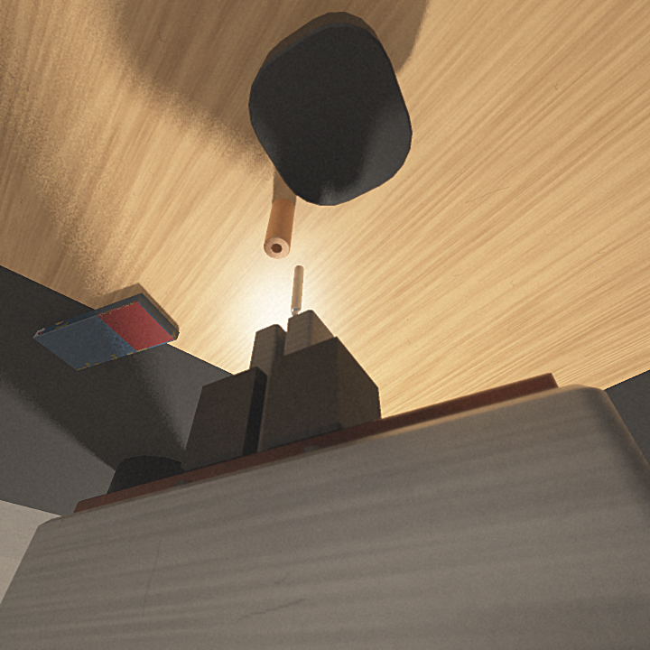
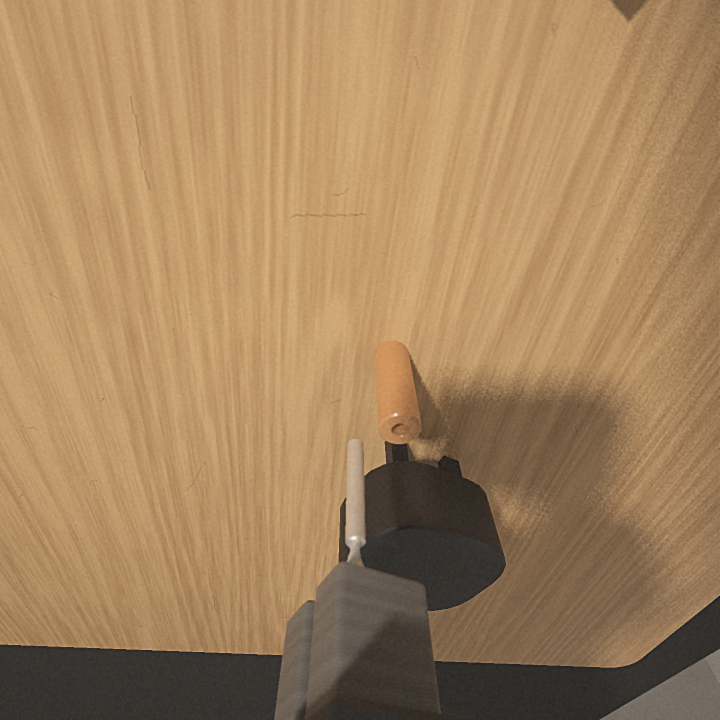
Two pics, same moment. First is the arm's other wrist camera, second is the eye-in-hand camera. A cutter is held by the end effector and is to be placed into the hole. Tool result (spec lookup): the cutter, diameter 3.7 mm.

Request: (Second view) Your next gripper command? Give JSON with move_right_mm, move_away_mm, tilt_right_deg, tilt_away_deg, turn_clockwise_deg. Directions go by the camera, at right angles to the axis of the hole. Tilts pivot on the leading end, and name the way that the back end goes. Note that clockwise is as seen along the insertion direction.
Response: {"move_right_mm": 10.5, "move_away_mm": 1.1, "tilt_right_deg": 0, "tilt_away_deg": 0, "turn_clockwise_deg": 0}

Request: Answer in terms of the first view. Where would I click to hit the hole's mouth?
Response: (276, 248)

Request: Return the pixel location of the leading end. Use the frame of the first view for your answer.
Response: (299, 268)

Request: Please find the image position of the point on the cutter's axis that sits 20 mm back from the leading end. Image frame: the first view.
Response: (296, 302)

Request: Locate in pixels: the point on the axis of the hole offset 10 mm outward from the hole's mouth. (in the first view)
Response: (274, 263)

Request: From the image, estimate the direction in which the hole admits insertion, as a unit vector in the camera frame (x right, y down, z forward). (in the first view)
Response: [0.00, -0.70, 0.71]

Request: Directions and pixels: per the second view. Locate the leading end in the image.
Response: (355, 443)

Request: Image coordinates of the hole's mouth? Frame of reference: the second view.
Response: (400, 430)

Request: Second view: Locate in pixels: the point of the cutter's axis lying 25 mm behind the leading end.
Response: (355, 546)

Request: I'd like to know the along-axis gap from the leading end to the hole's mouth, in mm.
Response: 4.5 mm

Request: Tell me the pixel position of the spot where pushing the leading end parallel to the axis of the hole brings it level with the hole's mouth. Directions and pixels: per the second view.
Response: (355, 429)

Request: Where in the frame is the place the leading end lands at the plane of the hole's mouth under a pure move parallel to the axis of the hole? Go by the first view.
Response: (299, 261)

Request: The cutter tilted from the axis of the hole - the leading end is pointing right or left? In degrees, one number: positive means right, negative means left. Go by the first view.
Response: 0
